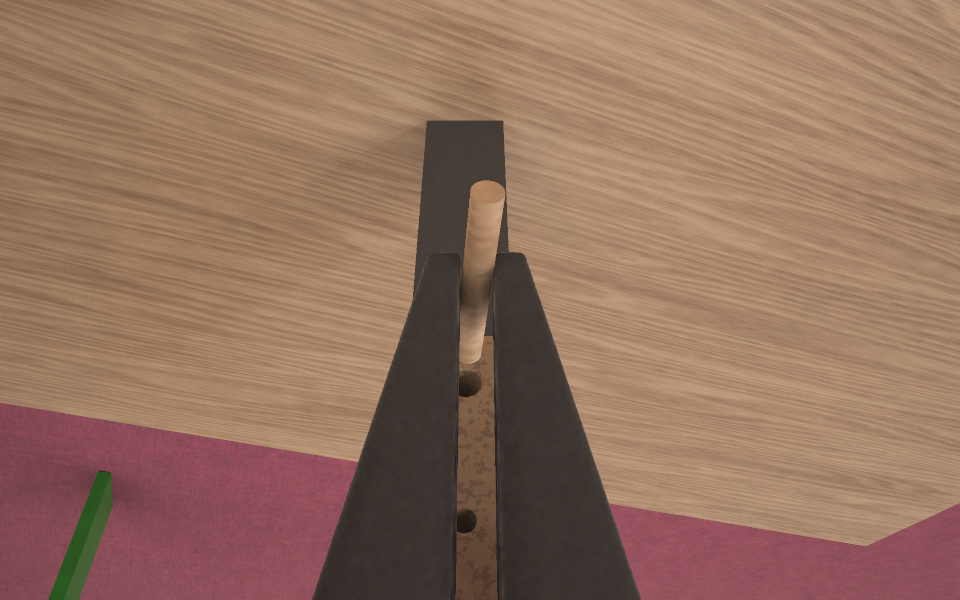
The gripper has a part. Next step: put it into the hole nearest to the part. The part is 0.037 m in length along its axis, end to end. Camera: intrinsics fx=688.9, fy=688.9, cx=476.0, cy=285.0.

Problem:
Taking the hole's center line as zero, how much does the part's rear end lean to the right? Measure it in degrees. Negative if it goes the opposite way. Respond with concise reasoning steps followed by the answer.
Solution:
Tip at (467, 352)
30 mm back along its center line: (483, 230)
If it were straight, that would be at (465, 230)
The difference has a component of 17.3 px to the right
At about 6.98 px/mm, that's 17.3 / 6.98 = 2.5 mm
Its rear end leans asin(2.5 / 30) = 5° that way, so its tip points to the left
So: 5

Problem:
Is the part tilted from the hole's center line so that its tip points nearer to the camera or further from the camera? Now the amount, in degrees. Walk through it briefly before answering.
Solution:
Tip at (467, 352)
30 mm back along its center line: (483, 230)
If it were straight, that would be at (465, 230)
The difference has a component of 0.0 px nearer to the camera
At about 4.9 px/mm, that's 0.0 / 4.9 = 0.0 mm
Its rear end leans asin(0.0 / 30) = 0° that way
So: 0 degrees

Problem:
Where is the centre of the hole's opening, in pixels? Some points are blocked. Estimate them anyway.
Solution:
(465, 382)

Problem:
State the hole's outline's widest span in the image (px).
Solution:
31 px

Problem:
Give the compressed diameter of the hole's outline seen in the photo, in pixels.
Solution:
26 px

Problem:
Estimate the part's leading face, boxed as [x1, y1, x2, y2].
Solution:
[454, 341, 481, 363]

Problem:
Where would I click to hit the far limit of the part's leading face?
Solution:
(467, 341)

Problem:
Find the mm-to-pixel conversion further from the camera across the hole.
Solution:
4.5

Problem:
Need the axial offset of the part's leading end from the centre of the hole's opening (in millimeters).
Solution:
9.6 mm

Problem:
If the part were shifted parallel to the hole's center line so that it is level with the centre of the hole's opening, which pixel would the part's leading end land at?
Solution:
(468, 382)
